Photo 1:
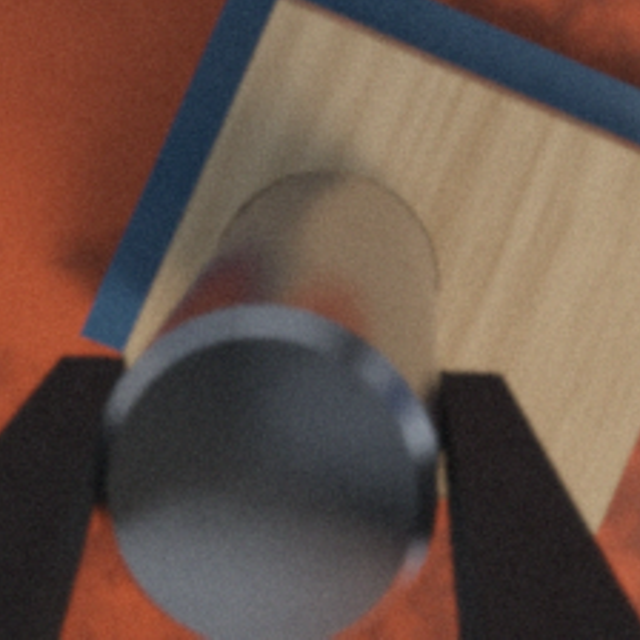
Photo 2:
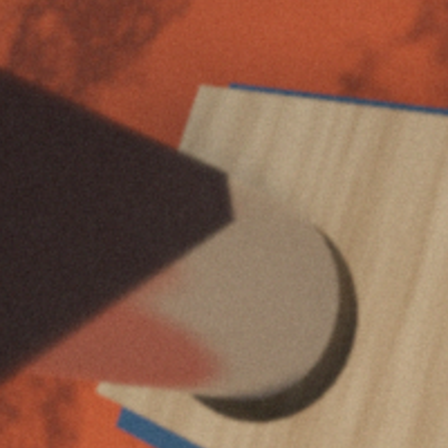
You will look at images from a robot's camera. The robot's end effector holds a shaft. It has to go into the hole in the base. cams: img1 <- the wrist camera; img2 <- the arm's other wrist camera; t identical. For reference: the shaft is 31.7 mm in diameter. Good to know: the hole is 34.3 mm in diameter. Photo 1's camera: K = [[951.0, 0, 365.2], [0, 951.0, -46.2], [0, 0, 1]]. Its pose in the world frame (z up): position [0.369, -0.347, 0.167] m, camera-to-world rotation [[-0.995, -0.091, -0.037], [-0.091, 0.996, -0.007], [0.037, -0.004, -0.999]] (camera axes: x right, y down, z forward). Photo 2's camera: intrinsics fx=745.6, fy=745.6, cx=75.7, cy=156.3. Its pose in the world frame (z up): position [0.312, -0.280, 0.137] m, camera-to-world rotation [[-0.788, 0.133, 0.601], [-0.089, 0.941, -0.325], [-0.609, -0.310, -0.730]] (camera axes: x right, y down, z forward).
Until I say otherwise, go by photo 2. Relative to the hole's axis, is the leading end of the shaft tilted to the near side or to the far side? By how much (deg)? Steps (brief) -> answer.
Leading end at (249,296)
20 mm back along its center line: (174,274)
If it were straight, that would be at (186,272)
The difference has a component of 11.3 px to the far side
At about 6.1 px/mm, that's 11.3 / 6.1 = 1.9 mm
Its rear end leans asin(1.9 / 20) = 5° that way, so its leading end points to the near side
Final answer: 5 deg to the near side
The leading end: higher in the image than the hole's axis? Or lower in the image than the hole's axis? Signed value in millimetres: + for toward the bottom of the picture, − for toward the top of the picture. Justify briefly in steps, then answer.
Leading end at (249,296), hole at (250,310)
Gap along the axis ≈ 1.6 mm
Pushed straight in, it lands at (253,298)
Its miss has a component of 12.4 px toward the top of the picture
Scale that way ≈ 6.24 px/mm
Offset = 12.4 / 6.24 = 2.0 mm
Final answer: -2.0
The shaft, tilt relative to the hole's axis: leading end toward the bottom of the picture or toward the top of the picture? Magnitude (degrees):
3 deg up
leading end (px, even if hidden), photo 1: (329,275)
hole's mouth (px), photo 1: (324,284)
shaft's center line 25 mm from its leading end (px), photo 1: (307,344)
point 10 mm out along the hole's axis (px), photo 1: (324,309)
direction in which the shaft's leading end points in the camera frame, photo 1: [0.07, 0.00, 1.00]
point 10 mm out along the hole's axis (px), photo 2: (221,300)
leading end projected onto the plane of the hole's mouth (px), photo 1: (329,271)
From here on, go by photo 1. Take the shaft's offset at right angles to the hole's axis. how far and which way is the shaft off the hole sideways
0.6 mm right
